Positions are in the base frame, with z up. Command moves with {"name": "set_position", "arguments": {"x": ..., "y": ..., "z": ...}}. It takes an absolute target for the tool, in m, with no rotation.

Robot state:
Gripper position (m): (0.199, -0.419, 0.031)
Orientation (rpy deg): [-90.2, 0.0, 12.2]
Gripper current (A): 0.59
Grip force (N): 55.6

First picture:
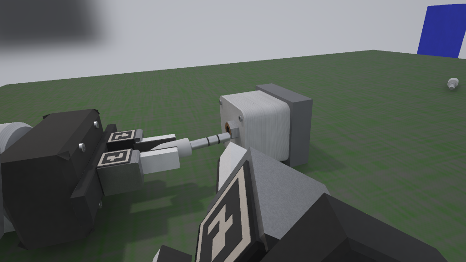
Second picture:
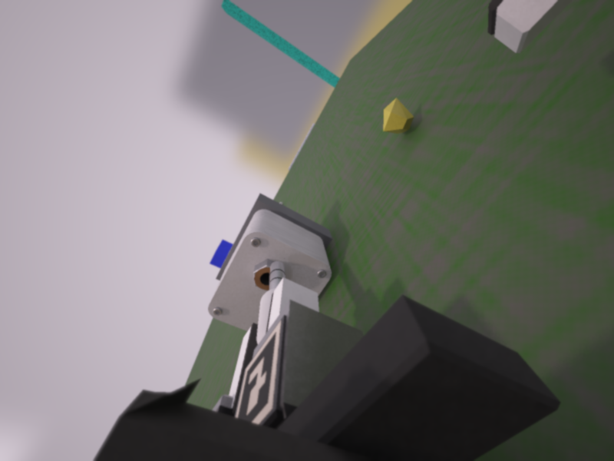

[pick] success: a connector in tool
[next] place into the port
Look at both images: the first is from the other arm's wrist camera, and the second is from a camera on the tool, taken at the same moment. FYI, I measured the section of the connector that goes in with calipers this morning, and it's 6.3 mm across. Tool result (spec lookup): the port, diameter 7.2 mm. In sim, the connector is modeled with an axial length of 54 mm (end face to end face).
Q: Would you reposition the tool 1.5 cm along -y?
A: {"name": "set_position", "arguments": {"x": 0.199, "y": -0.434, "z": 0.031}}
